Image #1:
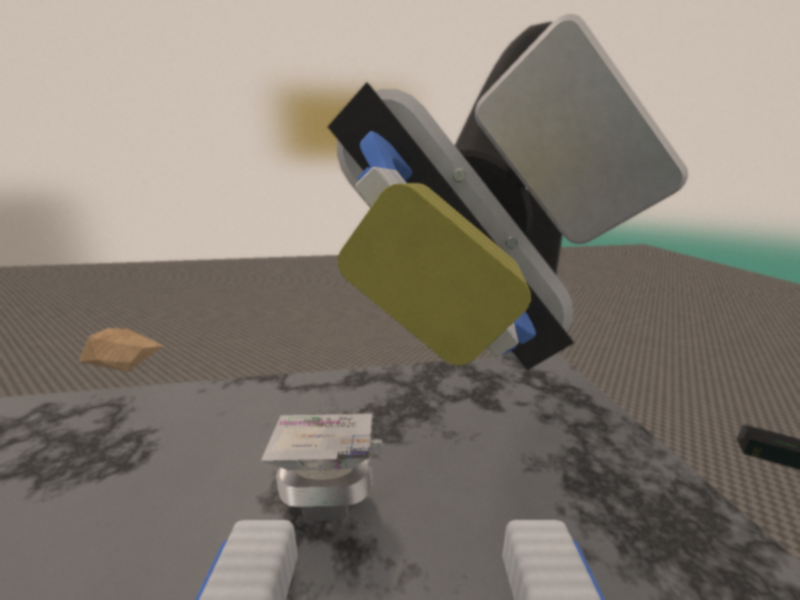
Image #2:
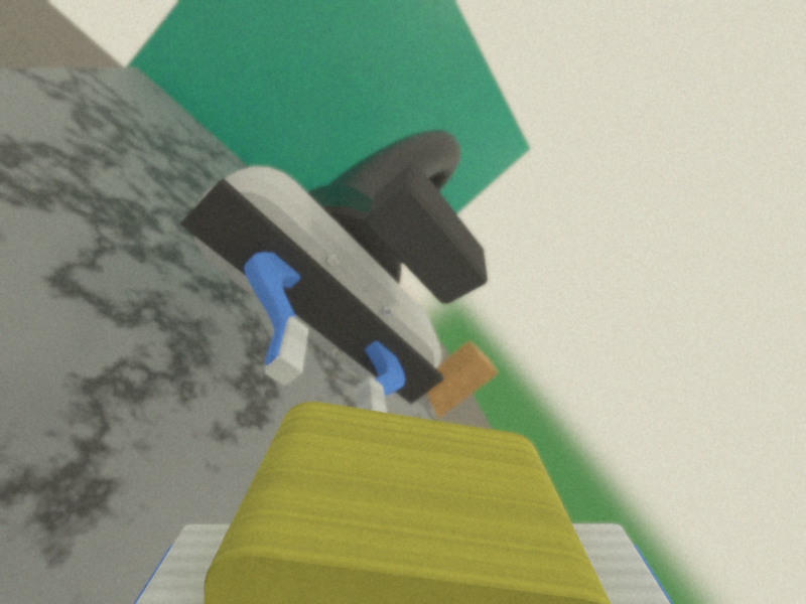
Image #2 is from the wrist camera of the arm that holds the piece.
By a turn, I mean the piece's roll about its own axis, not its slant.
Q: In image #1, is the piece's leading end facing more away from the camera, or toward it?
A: Toward
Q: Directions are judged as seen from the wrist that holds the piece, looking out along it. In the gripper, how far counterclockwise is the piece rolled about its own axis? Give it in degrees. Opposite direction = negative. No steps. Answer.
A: -11
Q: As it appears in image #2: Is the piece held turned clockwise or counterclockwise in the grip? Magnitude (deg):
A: 11° clockwise
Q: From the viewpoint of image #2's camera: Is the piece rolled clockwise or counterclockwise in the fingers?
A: Clockwise
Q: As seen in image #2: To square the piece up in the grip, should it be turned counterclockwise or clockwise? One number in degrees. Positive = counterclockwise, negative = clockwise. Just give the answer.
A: 11
